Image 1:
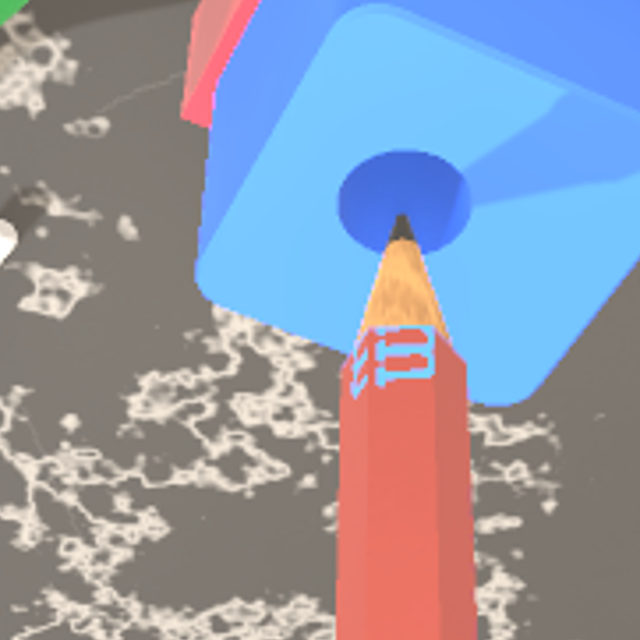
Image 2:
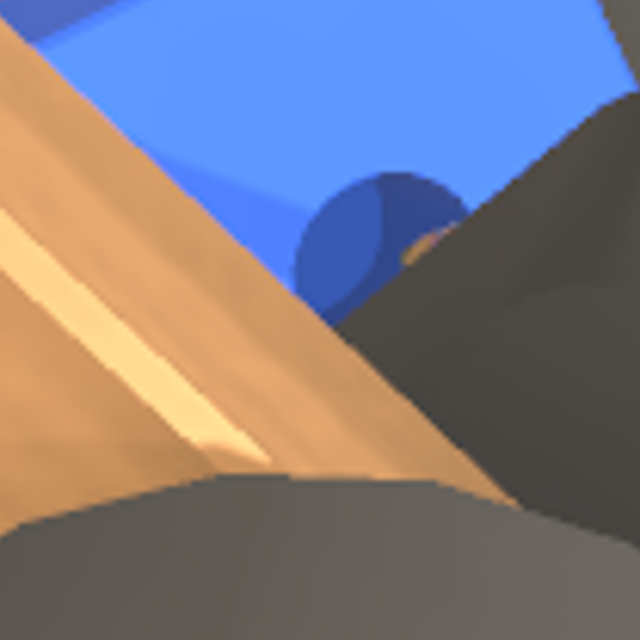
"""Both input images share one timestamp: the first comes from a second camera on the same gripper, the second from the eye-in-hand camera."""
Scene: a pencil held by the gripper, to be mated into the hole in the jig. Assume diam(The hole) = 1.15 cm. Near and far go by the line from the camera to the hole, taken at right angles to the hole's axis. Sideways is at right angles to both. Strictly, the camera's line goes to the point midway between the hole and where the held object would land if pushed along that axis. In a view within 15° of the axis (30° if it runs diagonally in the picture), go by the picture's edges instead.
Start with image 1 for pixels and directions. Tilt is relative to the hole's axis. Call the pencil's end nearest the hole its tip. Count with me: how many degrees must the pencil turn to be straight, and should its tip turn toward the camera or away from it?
3 degrees, away from the camera.
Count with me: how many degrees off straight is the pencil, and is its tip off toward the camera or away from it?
3 degrees, toward the camera.
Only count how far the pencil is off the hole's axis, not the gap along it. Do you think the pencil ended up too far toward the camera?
No
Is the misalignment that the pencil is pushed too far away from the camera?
Yes
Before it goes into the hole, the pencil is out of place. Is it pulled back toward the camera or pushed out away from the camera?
Pushed out
